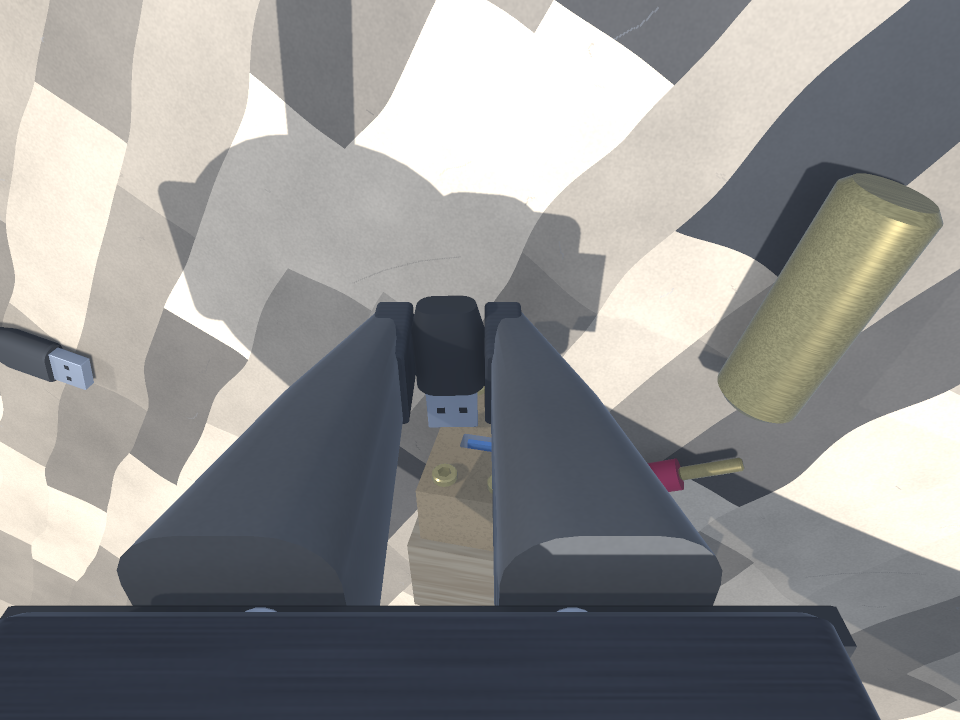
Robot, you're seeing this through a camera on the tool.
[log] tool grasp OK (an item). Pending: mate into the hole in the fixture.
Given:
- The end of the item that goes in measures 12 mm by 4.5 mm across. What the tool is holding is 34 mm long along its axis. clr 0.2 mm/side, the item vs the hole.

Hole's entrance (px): x=485, y=443
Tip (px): x=453, y=421
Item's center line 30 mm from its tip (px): x=447, y=320
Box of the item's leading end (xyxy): [428, 414, 477, 428]
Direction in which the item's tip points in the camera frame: [0.02, 0.79, 0.61]
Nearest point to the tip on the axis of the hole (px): x=485, y=425
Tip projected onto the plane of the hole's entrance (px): x=454, y=439
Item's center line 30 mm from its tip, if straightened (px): x=449, y=319
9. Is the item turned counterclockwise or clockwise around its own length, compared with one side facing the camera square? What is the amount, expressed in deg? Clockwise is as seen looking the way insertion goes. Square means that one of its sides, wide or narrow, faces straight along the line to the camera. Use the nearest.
Clockwise, 4°
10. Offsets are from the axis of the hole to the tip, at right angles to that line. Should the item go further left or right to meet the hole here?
right
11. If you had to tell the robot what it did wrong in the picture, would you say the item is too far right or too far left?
I'd say it's too far left.
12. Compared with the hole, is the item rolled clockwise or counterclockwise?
Counterclockwise
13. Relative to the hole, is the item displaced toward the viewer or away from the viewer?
Away from the viewer
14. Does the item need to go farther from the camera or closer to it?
Closer to the camera, by 2 mm.
